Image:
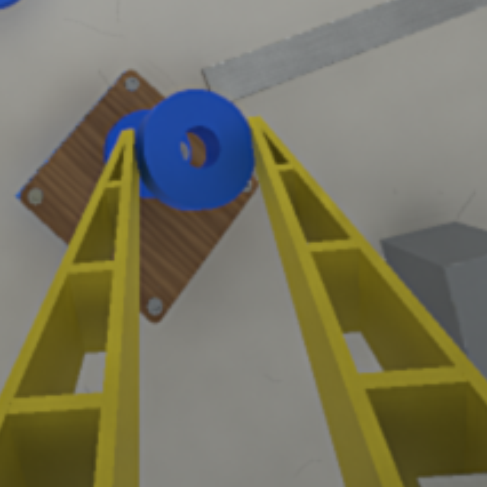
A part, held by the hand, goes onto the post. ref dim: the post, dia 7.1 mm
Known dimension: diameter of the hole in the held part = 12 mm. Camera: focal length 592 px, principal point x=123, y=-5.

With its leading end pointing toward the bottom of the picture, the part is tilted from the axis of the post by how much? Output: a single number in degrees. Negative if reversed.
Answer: +7
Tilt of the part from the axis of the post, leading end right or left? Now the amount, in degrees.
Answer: 4 deg left
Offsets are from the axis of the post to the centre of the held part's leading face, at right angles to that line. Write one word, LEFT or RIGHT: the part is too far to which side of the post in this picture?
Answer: RIGHT
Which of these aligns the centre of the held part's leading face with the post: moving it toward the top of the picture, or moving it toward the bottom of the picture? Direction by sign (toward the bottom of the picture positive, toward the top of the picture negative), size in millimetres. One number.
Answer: +0.2
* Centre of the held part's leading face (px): x=187, y=152
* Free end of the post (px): x=178, y=152
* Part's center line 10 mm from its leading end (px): x=198, y=147
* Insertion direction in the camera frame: [-0.14, 0.26, 0.96]
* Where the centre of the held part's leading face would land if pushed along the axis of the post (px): x=184, y=152
